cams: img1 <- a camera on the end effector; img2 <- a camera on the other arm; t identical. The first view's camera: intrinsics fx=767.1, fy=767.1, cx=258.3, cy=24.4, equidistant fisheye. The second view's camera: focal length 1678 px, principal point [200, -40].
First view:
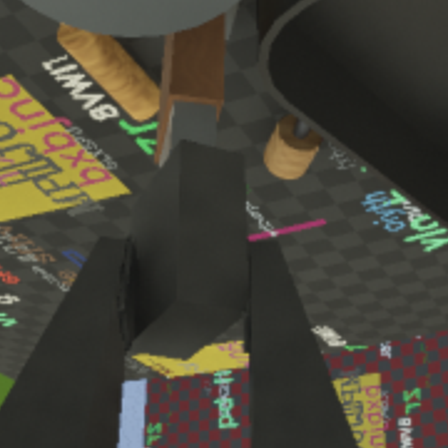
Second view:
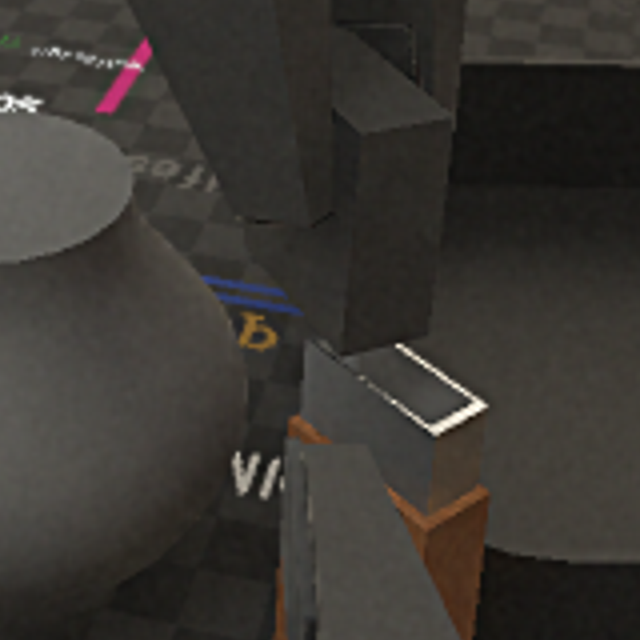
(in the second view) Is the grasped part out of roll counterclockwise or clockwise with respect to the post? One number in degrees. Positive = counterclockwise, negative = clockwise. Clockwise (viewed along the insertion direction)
-14
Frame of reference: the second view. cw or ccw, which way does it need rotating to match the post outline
ccw
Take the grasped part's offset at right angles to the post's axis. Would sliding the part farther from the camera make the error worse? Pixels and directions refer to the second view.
Yes
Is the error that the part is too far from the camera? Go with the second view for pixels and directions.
Yes
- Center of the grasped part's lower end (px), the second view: [331, 290]
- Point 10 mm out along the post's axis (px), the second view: [399, 311]
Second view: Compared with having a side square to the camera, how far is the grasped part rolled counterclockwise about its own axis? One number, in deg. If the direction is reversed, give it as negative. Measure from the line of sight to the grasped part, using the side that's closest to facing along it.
+32
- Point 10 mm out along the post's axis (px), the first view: [181, 222]
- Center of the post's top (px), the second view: [394, 371]
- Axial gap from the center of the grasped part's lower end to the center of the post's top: 7.2 mm
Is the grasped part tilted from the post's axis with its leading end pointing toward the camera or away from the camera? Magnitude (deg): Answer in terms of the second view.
1° toward
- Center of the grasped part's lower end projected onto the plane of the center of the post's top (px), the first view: [186, 154]
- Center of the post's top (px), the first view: [183, 184]
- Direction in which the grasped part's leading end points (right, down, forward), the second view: [-0.05, 0.92, 0.39]
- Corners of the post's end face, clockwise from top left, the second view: [305, 338], [356, 314], [487, 406], [435, 435]
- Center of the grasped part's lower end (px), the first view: [185, 182]
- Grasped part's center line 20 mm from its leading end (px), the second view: [343, 167]
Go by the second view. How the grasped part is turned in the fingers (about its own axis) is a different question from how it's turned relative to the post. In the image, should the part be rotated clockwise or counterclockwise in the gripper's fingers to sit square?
counterclockwise
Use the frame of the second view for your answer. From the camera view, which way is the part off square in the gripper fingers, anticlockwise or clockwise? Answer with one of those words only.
clockwise
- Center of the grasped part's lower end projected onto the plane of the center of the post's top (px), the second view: [328, 332]
